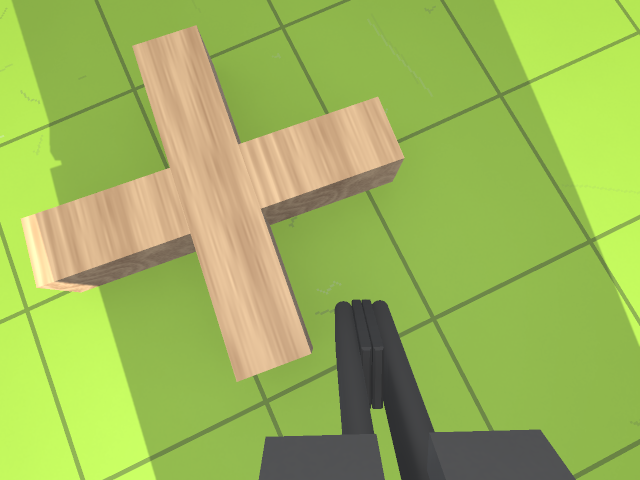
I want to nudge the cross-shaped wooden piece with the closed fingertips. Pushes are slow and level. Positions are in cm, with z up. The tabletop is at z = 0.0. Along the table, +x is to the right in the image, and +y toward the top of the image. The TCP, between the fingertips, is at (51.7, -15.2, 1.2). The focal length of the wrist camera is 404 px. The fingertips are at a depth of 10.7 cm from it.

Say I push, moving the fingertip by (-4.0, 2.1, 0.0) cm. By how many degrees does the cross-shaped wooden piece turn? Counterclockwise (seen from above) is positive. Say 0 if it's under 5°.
-27

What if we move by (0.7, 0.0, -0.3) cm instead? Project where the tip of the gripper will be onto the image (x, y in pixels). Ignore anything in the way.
(385, 324)

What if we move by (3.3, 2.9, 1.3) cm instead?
(496, 206)

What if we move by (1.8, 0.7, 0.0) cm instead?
(427, 299)

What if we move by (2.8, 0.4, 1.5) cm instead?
(488, 306)

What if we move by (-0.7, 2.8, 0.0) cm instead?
(333, 221)
